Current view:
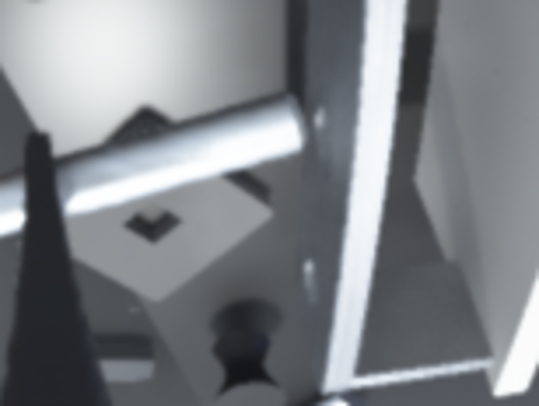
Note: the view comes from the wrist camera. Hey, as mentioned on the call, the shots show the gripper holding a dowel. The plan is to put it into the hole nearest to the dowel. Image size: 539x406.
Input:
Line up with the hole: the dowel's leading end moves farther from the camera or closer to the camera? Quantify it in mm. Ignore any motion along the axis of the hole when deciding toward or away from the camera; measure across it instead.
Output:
Can't tell exactly from this view: somewhere between 14.0 mm closer and 0.0 mm. A closer look or another angle would help.
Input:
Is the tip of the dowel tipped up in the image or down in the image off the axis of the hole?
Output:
Up
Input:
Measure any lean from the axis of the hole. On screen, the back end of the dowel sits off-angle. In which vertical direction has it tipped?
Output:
Down
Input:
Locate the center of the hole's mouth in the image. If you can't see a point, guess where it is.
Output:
(324, 141)
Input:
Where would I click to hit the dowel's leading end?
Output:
(300, 118)
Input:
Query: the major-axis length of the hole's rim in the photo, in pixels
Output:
70
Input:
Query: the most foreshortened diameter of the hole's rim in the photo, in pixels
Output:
14
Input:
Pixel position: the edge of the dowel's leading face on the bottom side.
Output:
(306, 139)
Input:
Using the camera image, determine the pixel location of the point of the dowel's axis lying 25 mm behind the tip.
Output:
(169, 156)
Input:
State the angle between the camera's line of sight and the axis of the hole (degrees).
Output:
79
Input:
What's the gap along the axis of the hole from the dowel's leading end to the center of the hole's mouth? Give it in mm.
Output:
2.9 mm
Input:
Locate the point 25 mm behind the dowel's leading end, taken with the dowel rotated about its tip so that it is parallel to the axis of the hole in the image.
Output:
(164, 131)
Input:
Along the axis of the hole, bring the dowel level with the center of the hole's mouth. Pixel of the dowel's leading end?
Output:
(316, 116)
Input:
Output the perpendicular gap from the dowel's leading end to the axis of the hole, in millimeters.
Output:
7.0
